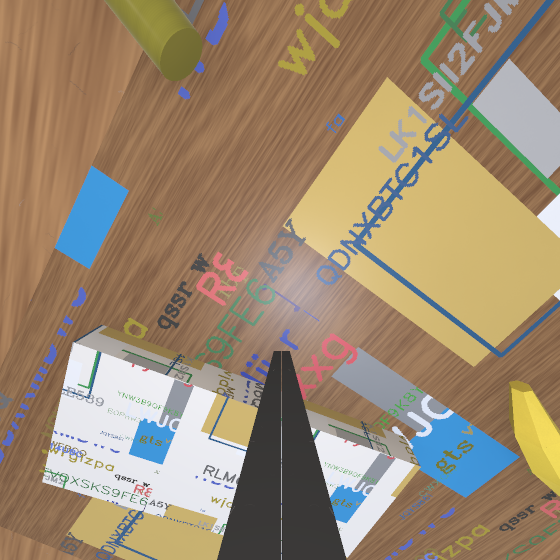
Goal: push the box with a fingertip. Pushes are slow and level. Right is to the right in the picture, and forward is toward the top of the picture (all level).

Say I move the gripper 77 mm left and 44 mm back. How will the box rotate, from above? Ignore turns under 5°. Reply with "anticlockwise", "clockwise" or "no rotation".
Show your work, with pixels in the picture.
The push goes from (281, 363) to (155, 425).
In the picture, it goes mostly left.
The center of mass is at (231, 458). Projected to the push's height, it's at (229, 466).
The push's line passes above the center of mass.
Pushing left, above the center of mass, turns it counterclockwise.
Answer: anticlockwise
